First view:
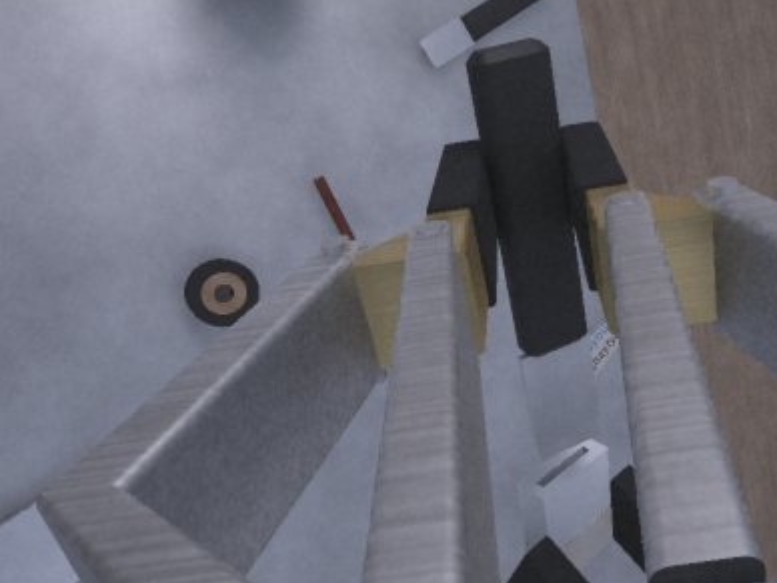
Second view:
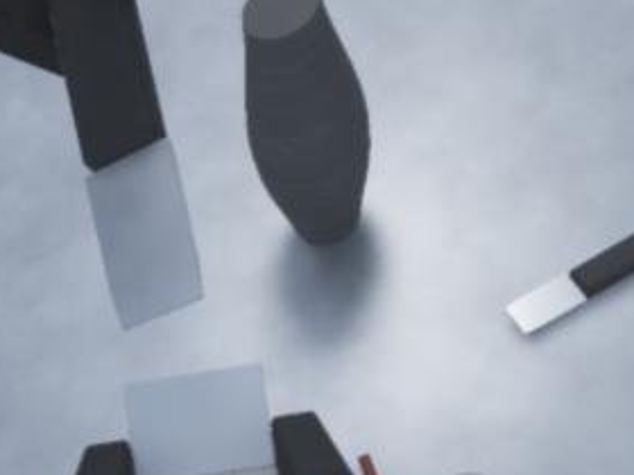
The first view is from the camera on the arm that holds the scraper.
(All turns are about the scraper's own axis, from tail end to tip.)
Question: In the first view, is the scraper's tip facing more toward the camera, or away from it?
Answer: away
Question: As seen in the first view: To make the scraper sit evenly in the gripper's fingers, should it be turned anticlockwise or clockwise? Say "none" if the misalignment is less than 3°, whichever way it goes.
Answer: clockwise
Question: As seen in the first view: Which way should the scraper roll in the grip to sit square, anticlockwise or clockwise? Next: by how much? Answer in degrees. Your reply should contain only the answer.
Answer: 25° clockwise
